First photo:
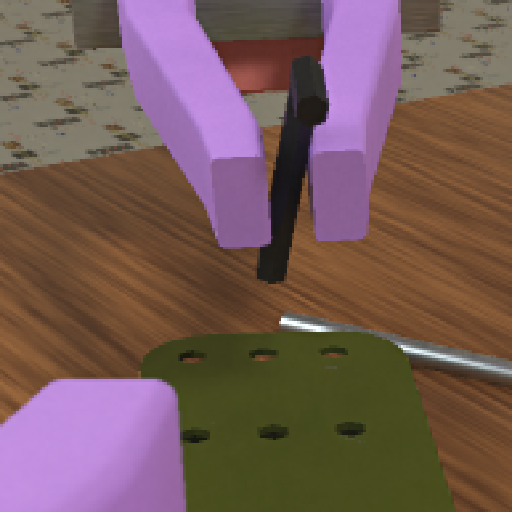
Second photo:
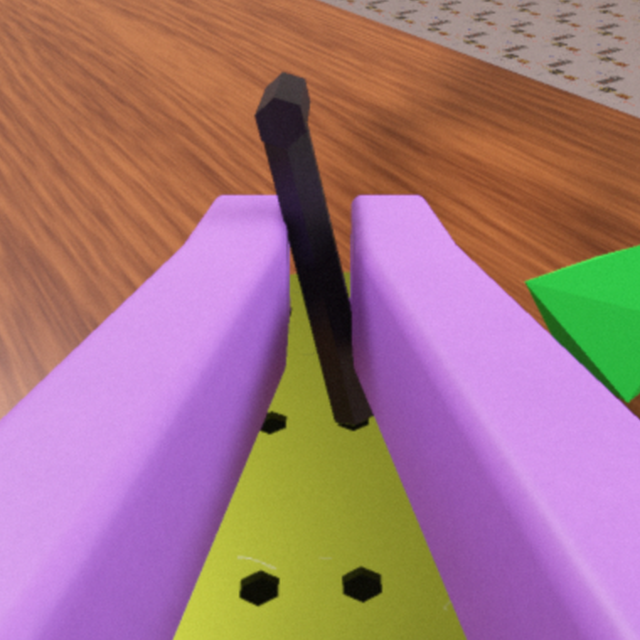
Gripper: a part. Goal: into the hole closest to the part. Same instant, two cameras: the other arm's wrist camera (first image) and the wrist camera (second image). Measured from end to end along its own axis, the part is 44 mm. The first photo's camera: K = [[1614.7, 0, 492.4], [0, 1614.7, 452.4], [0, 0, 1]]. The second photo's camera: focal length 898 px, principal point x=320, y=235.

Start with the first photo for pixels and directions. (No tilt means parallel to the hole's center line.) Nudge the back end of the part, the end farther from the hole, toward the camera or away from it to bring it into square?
Away from it
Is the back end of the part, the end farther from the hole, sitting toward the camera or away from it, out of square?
Toward the camera
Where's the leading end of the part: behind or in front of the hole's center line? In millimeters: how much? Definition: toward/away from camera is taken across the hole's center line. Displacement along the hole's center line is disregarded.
behind, 0.7 mm
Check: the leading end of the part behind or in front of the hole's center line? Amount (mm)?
behind, 0.7 mm
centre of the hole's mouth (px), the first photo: x=273, y=432
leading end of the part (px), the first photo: x=269, y=276
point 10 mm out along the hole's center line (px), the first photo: x=272, y=386
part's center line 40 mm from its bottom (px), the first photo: x=306, y=80
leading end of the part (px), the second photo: x=355, y=414
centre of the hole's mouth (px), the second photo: x=362, y=584
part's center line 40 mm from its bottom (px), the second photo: x=283, y=122
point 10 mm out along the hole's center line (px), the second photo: x=360, y=535
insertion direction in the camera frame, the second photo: [0.05, 0.88, 0.47]
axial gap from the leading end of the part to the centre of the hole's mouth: 32.6 mm
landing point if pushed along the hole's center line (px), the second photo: x=361, y=588
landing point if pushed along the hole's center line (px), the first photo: x=273, y=430
